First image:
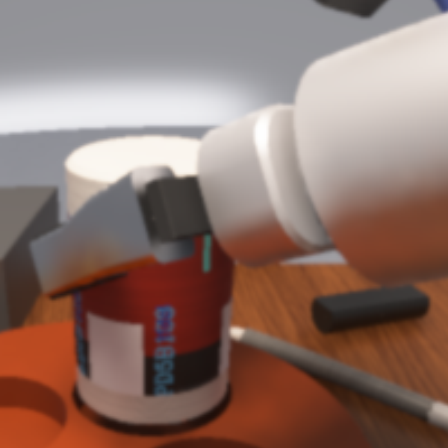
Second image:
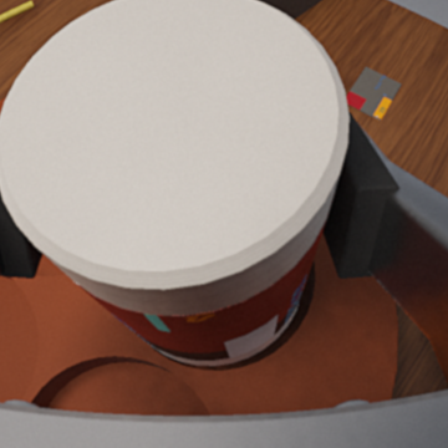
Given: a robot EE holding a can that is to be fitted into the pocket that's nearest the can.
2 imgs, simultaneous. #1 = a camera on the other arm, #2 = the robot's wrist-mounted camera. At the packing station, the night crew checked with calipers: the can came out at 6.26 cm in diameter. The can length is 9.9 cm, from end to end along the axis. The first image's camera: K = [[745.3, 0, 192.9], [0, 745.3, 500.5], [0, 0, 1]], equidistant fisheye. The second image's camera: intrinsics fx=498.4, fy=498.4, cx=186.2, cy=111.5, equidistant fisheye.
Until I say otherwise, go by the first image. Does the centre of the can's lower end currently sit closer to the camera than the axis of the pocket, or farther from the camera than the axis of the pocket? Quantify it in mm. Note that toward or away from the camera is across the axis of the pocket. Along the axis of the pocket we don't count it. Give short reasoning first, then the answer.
The first image: leading end at [152, 385], pocket at [152, 389]
The second image: leading end at [210, 276], pocket at [217, 273]
Let g be the gap along the axis, d the offset away from the first image's camera, and s the offset to the right in the first image
s ≈ 0.0 mm
In the first image it looks 1.9 mm out along the axis: 0.84 g + 0.54 d = 1.9
In the second image it looks -2.2 mm across the axis (right is positive): 0.84 d + 0.54 s = -2.2
Solving: g = 3.9 mm, d = -2.6 mm
So: closer, 2.6 mm

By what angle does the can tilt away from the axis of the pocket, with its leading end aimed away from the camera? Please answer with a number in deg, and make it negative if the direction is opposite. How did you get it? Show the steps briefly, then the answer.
Leading end at [152, 385]
50 mm back along its center line: [152, 276]
If it were straight, that would be at [152, 276]
The difference has a component of 0.1 px farther from the camera
At about 1.04 px/mm, that's 0.1 / 1.04 = 0.1 mm
Its rear end leans asin(0.1 / 50) = 0° that way
So: 0
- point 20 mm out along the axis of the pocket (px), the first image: [152, 348]
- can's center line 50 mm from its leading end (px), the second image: [194, 218]
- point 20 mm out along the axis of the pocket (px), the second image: [212, 255]
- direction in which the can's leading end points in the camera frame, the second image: [0.13, 0.58, 0.80]
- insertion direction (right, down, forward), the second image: [0.13, 0.58, 0.80]
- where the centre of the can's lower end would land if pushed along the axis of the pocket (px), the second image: [211, 279]
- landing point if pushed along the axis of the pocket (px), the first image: [152, 392]
